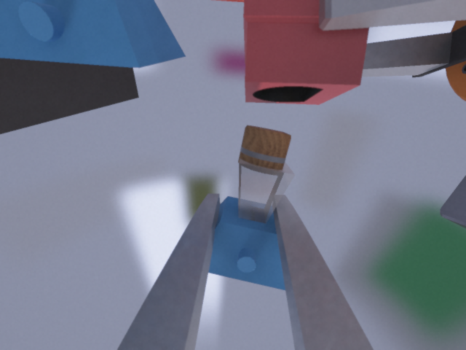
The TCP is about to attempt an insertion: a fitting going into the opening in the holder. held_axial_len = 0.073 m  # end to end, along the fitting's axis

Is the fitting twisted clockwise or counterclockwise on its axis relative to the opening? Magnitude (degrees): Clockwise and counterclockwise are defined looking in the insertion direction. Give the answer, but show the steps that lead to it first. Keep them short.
Across its tip, its midline runs from (252, 126) to (292, 134)
Matched to the opening, that would run from (252, 126) to (292, 134)
So it's rolled about 0°
=> 0 degrees
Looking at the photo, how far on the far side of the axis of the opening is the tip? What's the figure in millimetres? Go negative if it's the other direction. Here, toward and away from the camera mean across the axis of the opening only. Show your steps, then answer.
Tip at (272, 130), opening at (289, 95)
Gap along the axis ≈ 14.4 mm
Pushed straight in, it lands at (274, 101)
Its miss has a component of 6.3 px farther from the camera
Scale that way ≈ 0.42 px/mm
Offset = 6.3 / 0.42 = 15.0 mm
=> 15.0
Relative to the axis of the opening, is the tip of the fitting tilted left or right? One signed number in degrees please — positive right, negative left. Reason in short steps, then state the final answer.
Tip at (272, 130)
50 mm back along its center line: (252, 213)
If it were straight, that would be at (265, 218)
The difference has a component of 14.0 px left
At about 1.7 px/mm, that's 14.0 / 1.7 = 8.2 mm
Its rear end leans asin(8.2 / 50) = 9° that way, so its tip points right
=> 9
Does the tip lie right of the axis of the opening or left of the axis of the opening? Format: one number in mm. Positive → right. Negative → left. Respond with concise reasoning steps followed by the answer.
Tip at (272, 130), opening at (289, 95)
Gap along the axis ≈ 14.4 mm
Pushed straight in, it lands at (274, 101)
Its miss has a component of 14.3 px left
Scale that way ≈ 2.14 px/mm
Offset = 14.3 / 2.14 = 6.7 mm
=> -6.7
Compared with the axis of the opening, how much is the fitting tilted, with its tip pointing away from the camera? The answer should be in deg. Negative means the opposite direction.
-5
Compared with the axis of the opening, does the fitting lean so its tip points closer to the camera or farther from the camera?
Closer
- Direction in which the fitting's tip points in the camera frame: [0.19, -0.94, -0.29]
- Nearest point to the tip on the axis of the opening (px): (286, 129)
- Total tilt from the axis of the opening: 10 degrees
